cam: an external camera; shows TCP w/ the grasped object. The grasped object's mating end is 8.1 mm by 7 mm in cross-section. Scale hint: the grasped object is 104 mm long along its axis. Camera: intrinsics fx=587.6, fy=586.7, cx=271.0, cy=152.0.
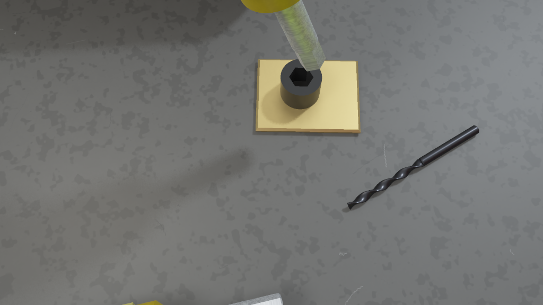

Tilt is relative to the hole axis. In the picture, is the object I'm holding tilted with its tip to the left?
No
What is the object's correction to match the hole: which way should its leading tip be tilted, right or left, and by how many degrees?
Left, 19 degrees
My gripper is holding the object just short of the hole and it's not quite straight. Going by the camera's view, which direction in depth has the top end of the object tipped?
Away from the camera
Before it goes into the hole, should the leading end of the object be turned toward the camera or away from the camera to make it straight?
away
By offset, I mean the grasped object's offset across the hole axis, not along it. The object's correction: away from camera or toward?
Away from the camera.
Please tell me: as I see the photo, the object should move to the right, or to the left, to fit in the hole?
To the left
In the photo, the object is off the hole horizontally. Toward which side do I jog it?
The left side
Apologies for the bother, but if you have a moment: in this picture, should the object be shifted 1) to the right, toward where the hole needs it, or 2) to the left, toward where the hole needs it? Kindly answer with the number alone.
2
